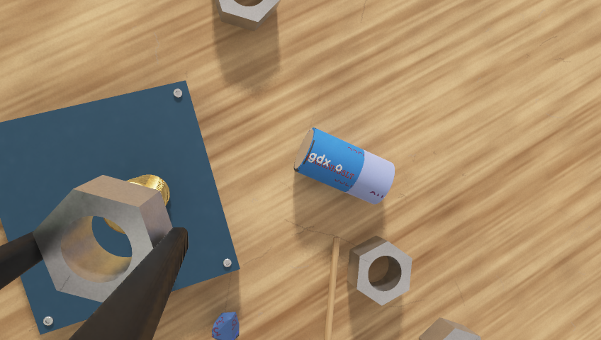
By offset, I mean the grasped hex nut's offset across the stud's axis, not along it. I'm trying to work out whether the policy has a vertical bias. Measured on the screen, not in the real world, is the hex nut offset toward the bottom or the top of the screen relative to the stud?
Bottom
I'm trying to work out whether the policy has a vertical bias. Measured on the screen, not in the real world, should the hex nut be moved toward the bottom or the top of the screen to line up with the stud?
Top
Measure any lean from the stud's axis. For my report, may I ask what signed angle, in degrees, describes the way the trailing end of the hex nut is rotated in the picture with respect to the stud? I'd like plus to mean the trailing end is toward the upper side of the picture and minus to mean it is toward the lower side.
-11°
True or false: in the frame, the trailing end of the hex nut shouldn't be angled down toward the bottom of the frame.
True
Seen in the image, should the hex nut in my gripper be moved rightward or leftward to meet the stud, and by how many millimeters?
Leftward, 1.3 mm
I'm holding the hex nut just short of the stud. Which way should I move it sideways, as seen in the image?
Left.
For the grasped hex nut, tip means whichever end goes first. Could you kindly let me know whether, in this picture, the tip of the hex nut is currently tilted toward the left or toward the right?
The tip is tilted toward the right.
